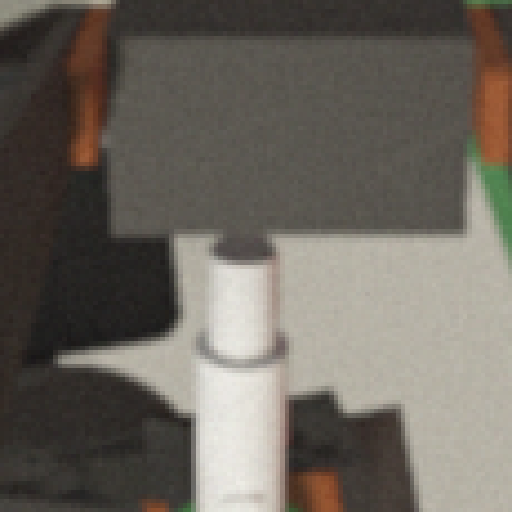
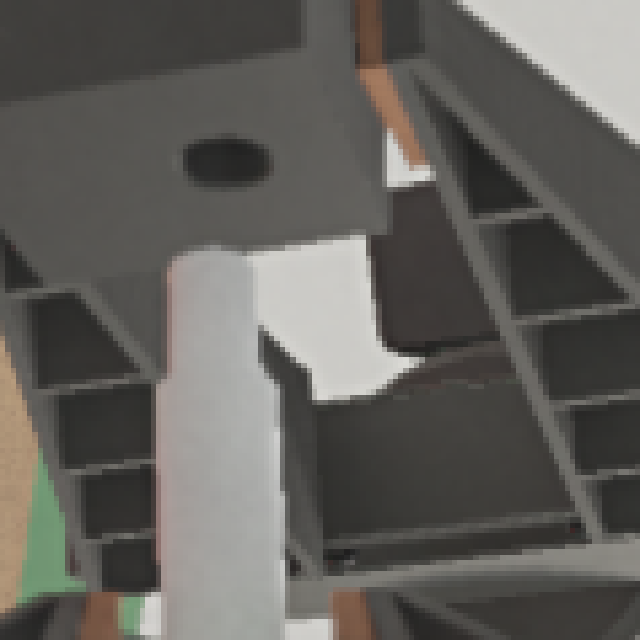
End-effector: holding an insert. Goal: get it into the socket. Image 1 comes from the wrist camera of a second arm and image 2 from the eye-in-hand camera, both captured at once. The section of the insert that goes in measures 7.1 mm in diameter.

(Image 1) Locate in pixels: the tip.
(243, 249)

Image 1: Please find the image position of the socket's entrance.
(233, 160)

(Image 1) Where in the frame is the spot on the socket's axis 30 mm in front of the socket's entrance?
(236, 421)

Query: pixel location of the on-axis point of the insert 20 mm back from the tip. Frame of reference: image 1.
(241, 418)

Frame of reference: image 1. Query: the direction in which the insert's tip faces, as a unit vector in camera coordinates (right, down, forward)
[0.02, -0.92, -0.39]

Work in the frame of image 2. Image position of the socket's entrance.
(225, 164)

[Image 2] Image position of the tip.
(211, 270)

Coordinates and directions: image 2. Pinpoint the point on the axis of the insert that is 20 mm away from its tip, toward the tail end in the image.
(219, 496)

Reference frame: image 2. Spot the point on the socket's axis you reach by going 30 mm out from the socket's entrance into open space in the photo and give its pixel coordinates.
(229, 495)

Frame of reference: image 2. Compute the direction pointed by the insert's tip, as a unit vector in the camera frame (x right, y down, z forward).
[-0.04, -0.94, 0.34]

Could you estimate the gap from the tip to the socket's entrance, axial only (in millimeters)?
10.5

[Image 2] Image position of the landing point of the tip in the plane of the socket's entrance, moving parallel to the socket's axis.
(210, 158)

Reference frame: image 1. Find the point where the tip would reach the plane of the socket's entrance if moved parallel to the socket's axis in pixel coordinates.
(242, 155)

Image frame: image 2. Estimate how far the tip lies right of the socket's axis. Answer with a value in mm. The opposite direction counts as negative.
-1.2

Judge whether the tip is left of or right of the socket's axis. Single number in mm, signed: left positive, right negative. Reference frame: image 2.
1.2

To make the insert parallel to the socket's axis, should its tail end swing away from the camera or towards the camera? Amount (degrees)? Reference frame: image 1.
0.1 degrees away

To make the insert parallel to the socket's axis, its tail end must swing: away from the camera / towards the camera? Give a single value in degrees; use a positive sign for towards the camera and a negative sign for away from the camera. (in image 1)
-0.1
